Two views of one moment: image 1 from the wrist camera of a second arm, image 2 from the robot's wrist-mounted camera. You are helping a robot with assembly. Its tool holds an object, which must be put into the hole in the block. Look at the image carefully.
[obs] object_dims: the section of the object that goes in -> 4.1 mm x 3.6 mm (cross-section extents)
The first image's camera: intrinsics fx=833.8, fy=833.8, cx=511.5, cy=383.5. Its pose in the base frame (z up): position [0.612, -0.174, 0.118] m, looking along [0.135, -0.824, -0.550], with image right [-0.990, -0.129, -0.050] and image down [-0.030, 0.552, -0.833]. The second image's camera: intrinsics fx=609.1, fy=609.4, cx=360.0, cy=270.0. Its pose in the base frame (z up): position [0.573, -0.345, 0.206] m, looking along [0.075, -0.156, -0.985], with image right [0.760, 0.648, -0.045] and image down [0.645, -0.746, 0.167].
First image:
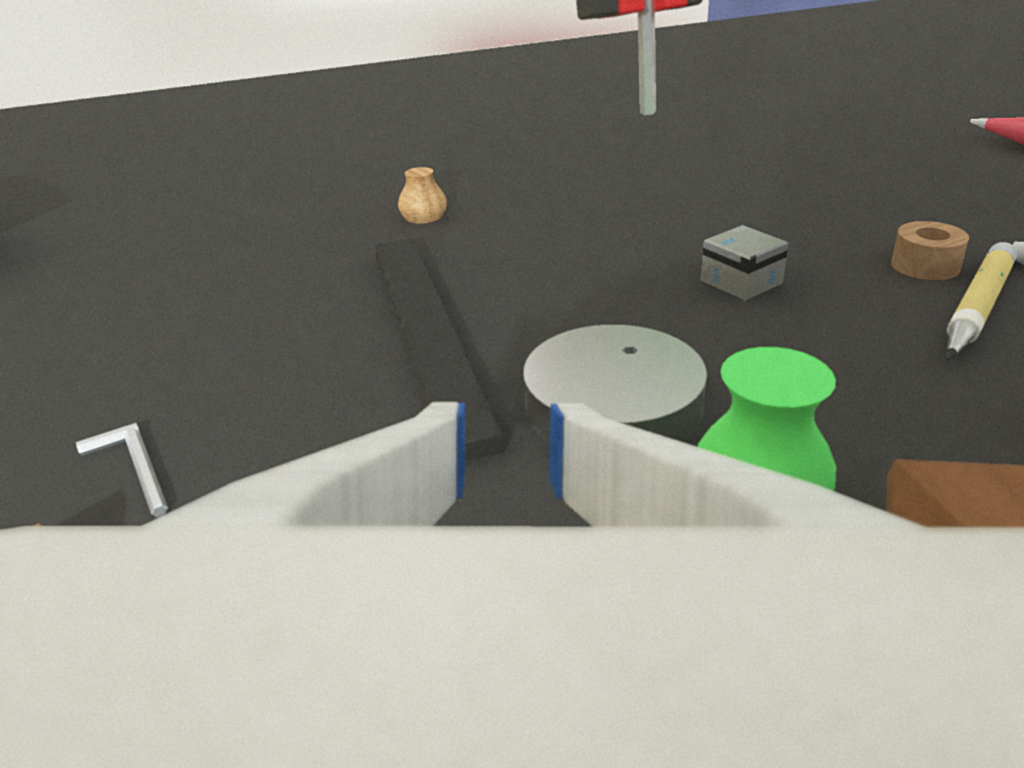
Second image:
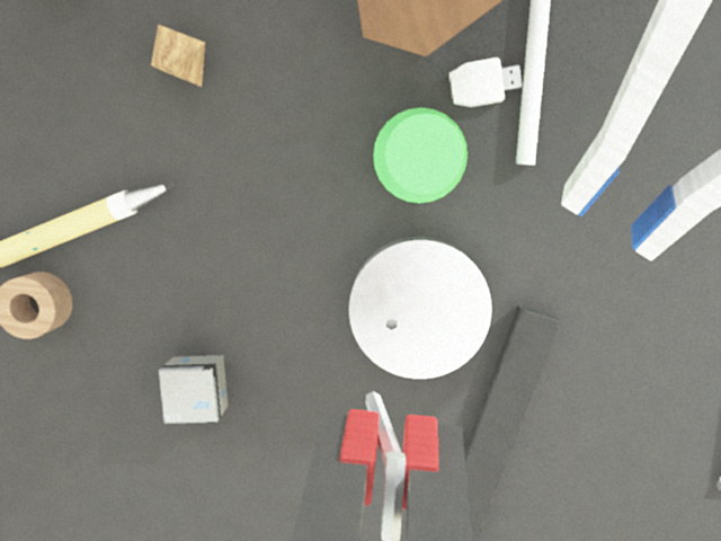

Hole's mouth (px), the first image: [629, 350]
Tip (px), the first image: [648, 112]
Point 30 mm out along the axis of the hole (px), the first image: [633, 257]
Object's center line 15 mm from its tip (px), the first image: [646, 53]
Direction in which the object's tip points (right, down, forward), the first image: [0.12, 0.75, 0.65]
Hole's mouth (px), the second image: [391, 324]
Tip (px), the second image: [372, 398]
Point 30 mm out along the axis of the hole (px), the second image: [392, 348]
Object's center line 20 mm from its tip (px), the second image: [381, 426]
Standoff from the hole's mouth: 68 mm
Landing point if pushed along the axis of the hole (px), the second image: [377, 329]
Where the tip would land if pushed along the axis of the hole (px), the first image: [639, 342]
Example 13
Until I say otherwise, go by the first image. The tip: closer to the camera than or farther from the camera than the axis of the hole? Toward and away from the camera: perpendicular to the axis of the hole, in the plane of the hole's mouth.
Farther
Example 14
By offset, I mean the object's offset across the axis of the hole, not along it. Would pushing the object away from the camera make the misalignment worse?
Yes
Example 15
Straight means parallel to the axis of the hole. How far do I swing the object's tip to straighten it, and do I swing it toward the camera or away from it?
8°, toward the camera
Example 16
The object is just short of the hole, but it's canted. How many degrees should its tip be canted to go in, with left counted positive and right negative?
+3°
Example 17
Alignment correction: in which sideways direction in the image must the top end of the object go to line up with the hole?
Right
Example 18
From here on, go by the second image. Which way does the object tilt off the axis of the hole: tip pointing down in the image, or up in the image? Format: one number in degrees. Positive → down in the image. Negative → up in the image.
4
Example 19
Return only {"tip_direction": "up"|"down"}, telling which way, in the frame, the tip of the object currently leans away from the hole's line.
{"tip_direction": "down"}
